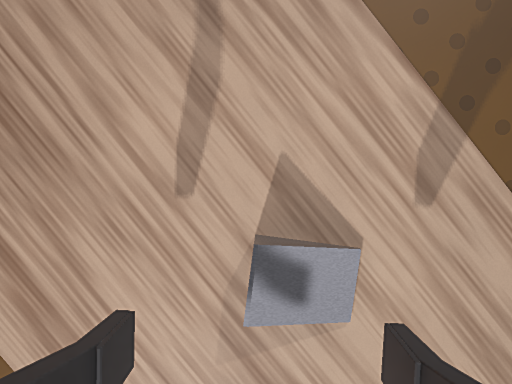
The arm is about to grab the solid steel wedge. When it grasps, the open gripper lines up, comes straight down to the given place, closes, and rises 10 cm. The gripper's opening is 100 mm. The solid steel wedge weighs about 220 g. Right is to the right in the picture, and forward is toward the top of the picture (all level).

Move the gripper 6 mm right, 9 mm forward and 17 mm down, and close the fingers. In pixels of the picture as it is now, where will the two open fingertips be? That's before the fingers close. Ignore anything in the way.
(160, 302) and (383, 312)

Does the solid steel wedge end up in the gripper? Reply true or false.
false

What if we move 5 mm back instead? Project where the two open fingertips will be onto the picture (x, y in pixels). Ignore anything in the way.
(135, 351) and (381, 363)

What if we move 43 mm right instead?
(239, 340) and (490, 352)
